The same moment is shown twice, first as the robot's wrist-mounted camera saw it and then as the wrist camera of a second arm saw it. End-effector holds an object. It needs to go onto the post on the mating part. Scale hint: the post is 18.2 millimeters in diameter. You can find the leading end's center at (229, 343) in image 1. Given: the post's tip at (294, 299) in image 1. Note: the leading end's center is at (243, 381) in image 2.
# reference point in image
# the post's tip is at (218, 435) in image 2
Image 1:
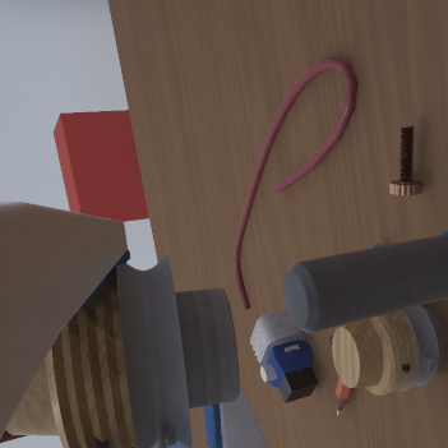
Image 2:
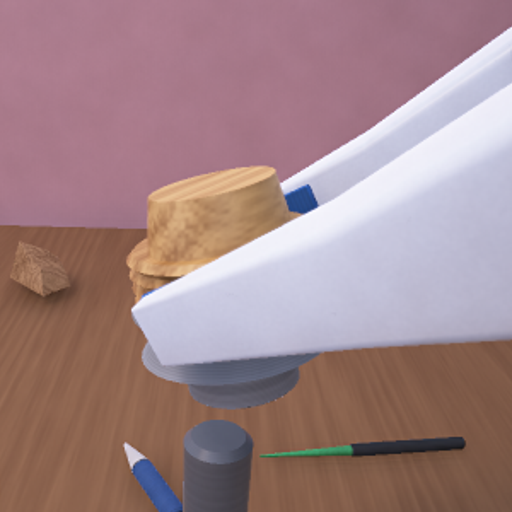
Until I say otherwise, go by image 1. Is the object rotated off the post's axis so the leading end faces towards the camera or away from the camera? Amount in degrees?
10.2 degrees towards
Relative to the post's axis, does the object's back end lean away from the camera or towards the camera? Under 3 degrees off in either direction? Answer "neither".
away
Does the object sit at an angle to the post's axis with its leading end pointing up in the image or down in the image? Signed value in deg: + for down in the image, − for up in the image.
6.1
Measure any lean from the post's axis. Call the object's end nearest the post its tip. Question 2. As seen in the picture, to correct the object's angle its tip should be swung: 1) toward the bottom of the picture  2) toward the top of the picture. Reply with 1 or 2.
2
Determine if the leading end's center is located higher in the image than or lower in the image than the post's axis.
lower
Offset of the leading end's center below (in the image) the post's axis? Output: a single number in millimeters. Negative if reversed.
6.7
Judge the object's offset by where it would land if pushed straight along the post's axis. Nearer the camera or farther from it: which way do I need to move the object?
Farther from it.
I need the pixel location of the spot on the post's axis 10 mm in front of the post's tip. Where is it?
(257, 308)
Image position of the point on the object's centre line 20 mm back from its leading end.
(137, 356)
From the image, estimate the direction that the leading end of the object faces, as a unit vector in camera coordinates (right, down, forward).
[0.95, -0.12, 0.28]
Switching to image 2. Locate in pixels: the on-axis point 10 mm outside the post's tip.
(220, 403)
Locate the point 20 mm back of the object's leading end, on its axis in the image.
(231, 301)
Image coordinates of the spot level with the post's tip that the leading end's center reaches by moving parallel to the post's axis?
(239, 449)
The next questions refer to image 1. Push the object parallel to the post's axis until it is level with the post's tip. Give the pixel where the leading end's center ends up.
(307, 324)
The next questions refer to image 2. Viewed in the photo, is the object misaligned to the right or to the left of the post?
Right
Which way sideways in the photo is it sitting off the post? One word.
right
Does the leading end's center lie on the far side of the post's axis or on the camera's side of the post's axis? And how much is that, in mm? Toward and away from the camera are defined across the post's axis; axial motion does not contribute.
5.5 mm to the camera's side
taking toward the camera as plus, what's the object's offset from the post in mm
+5.5 mm
